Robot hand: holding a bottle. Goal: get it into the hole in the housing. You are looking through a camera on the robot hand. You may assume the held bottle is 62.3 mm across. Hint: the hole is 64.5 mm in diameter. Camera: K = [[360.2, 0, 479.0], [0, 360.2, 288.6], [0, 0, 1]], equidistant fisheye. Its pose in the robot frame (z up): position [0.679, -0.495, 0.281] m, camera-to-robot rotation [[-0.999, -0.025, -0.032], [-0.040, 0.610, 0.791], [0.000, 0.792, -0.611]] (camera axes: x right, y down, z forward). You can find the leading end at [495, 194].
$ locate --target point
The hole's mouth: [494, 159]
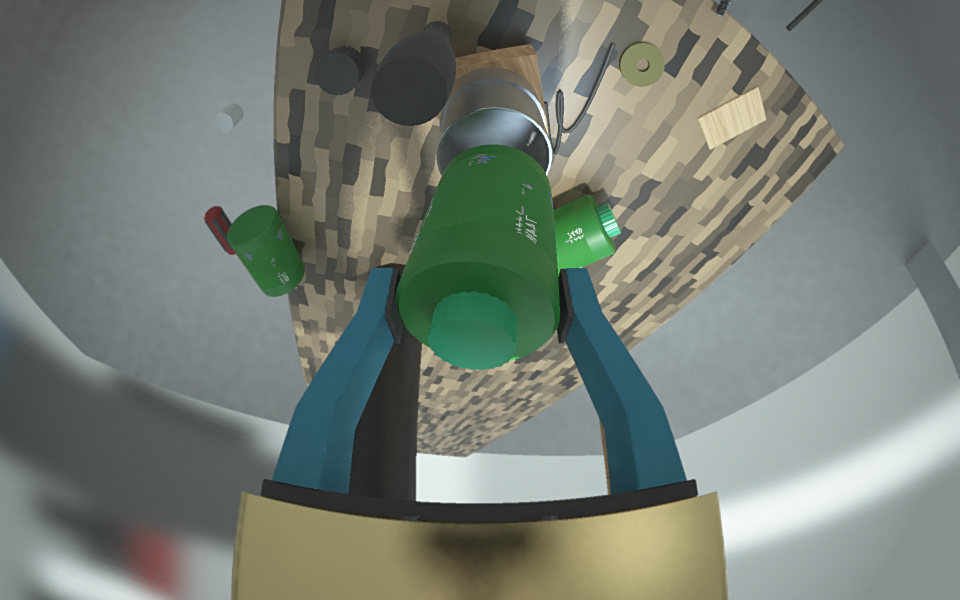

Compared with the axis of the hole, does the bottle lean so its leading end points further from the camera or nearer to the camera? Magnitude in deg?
7 degrees further
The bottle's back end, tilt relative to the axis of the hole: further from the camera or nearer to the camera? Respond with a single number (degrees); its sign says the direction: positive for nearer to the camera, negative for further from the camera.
7
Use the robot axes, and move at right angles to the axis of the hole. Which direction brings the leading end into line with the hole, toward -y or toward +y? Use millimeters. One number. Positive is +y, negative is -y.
-10
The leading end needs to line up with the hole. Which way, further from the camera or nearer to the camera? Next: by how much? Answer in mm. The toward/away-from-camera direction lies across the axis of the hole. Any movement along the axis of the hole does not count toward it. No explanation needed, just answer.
10 mm nearer
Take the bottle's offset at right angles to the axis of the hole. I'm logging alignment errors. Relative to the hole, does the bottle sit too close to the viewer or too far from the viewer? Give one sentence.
It sits too far from the viewer.
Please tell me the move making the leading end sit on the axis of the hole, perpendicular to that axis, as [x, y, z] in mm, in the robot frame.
[0.2, -9.7, 0.0]
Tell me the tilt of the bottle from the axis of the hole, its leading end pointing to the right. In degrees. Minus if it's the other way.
6
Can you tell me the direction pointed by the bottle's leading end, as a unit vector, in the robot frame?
[-0.12, 0.10, -0.99]
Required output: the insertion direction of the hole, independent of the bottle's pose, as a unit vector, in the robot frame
[0.00, 0.00, -1.00]
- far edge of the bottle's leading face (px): [496, 235]
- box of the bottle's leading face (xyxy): [443, 146, 547, 235]
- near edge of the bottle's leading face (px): [492, 146]
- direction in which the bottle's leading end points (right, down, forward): [0.11, -0.72, 0.69]
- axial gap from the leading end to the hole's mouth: 21 mm
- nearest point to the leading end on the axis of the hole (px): [495, 180]
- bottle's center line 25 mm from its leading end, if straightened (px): [496, 224]
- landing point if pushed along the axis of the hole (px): [494, 173]
